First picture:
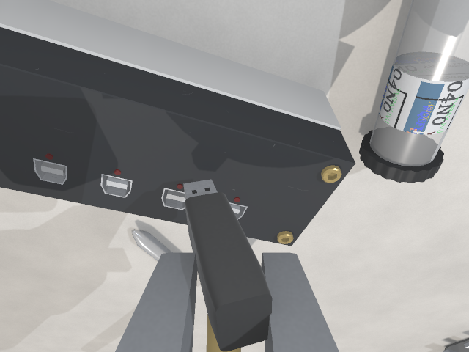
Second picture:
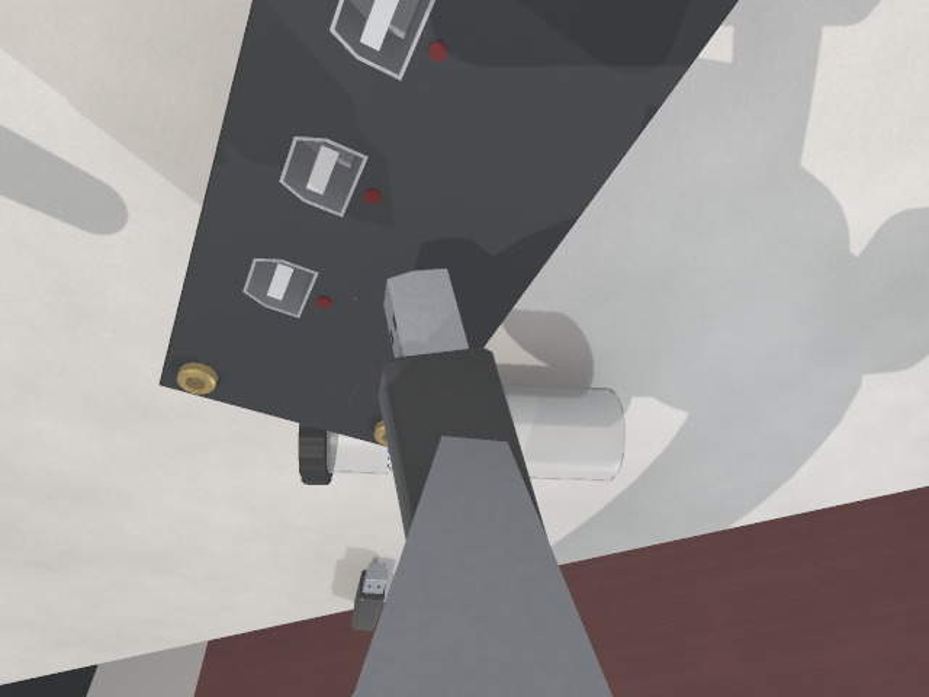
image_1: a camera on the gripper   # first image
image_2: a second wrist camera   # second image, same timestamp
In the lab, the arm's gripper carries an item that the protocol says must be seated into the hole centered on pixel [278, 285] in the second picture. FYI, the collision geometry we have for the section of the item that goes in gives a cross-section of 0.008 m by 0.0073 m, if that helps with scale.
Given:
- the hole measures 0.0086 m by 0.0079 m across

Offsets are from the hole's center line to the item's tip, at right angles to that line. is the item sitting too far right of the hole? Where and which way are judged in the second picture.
yes
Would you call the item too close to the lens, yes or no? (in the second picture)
Yes
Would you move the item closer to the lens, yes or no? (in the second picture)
No
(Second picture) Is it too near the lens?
Yes
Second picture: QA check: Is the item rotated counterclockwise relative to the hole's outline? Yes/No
Yes
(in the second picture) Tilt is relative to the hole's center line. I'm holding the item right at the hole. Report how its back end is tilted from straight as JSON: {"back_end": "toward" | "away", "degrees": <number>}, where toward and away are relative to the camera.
{"back_end": "away", "degrees": 14.0}
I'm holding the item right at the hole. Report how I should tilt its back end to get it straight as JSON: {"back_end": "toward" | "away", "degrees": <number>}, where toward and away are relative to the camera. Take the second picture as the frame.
{"back_end": "toward", "degrees": 14.0}
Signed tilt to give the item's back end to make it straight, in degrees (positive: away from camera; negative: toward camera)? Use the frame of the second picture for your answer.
-14.0°
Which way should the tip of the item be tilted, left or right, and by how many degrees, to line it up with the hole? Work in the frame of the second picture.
Right, 16.2 degrees
